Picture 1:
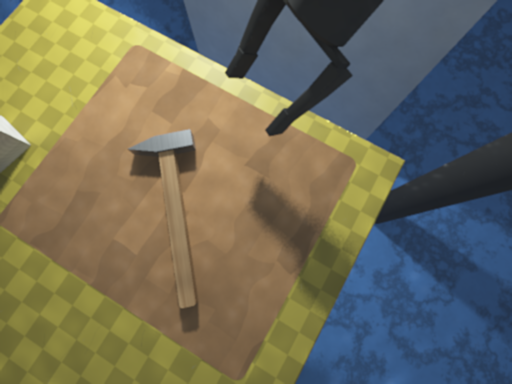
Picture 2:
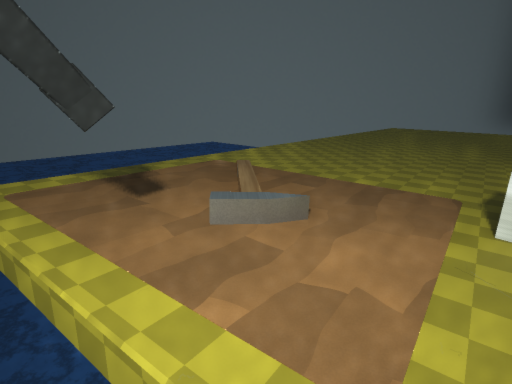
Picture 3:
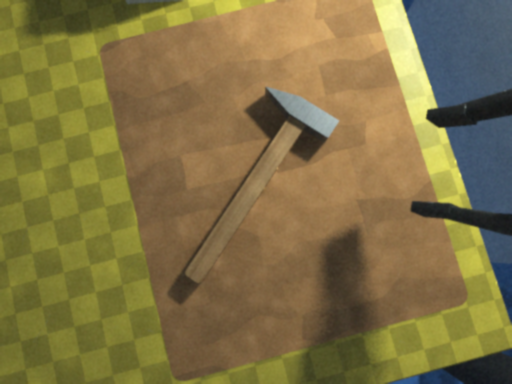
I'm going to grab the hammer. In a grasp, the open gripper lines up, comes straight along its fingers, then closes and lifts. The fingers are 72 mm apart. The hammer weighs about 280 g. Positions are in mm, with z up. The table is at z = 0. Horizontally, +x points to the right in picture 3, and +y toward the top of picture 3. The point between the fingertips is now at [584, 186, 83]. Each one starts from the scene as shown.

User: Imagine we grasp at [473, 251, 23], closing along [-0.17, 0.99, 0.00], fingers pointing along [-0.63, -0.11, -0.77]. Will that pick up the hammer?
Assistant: No.

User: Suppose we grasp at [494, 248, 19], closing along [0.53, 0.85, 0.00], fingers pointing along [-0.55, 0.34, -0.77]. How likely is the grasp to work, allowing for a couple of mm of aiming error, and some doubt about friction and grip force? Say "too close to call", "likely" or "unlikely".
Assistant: likely

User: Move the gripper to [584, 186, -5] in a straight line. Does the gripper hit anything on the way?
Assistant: Yes.

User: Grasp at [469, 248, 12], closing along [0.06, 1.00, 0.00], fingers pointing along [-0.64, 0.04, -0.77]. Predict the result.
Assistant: A finger hits the hammer on the way in.

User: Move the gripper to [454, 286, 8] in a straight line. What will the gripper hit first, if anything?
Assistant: The hammer

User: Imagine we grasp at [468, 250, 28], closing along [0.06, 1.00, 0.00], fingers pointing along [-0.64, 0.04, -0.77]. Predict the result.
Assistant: It slips out of the fingers as they lift.

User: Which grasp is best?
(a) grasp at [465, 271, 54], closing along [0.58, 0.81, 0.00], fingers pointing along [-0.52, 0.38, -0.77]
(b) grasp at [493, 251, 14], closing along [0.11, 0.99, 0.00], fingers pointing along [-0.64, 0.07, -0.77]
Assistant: (b)

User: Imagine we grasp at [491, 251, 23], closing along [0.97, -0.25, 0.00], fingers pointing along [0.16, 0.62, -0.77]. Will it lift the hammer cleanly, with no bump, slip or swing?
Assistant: No.

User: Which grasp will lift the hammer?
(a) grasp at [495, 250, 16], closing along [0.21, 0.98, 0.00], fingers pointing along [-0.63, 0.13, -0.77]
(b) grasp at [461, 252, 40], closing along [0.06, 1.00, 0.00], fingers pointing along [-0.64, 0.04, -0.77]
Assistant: (a)

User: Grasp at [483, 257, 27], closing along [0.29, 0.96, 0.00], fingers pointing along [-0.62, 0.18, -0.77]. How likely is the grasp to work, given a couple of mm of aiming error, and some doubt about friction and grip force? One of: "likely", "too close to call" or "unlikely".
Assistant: too close to call

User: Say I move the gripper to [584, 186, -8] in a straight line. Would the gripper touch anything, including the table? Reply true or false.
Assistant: true

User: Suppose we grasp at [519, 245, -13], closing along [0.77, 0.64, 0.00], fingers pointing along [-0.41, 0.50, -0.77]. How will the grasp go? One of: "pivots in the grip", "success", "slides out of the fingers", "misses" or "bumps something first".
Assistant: bumps something first
